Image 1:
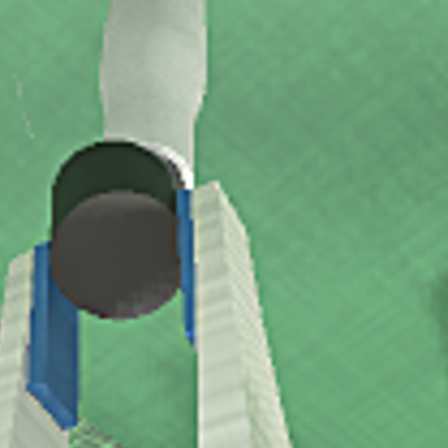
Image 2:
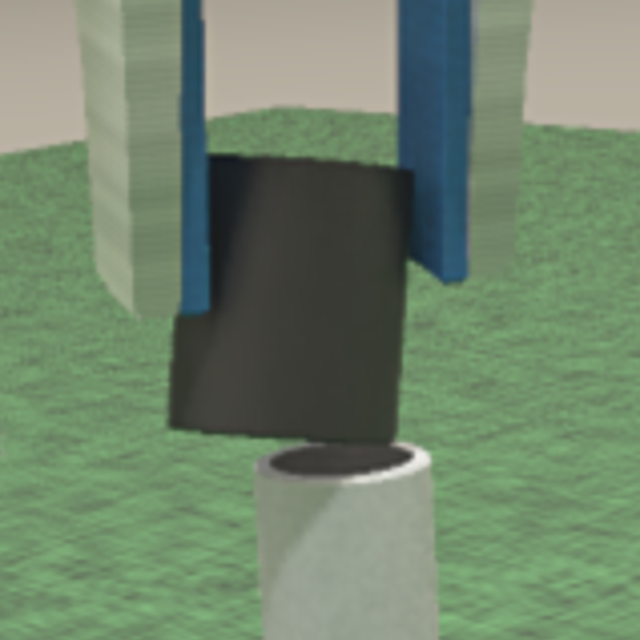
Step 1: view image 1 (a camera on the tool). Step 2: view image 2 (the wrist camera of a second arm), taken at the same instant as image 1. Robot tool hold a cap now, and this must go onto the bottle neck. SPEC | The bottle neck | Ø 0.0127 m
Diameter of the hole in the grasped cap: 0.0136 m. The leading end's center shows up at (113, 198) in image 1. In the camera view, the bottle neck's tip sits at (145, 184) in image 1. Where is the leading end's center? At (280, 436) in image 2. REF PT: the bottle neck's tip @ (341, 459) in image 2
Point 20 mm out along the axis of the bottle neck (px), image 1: (139, 275)
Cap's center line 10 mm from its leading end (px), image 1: (116, 227)
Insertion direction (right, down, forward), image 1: [0.05, -0.65, 0.76]
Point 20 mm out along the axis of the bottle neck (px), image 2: (326, 181)
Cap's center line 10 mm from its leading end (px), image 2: (290, 296)
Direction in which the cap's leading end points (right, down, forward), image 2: [-0.07, 1.00, 0.01]
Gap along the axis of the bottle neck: 2.0 mm
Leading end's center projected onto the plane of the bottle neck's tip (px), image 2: (282, 464)
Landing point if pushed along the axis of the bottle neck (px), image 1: (114, 190)

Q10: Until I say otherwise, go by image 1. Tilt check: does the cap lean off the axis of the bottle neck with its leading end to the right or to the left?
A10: Left

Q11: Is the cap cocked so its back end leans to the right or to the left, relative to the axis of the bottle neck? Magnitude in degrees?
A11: 5 deg right

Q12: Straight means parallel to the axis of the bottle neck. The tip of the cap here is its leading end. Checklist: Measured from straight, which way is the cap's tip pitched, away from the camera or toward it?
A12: The tip is pitched 13° away from the camera.

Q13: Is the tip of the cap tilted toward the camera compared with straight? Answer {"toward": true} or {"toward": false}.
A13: {"toward": false}

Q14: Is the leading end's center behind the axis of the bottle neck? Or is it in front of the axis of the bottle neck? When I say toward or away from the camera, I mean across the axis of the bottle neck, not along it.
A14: Behind

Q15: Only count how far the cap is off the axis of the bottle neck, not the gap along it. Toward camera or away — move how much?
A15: 1.3 mm toward the camera.

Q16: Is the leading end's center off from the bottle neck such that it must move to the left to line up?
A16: No
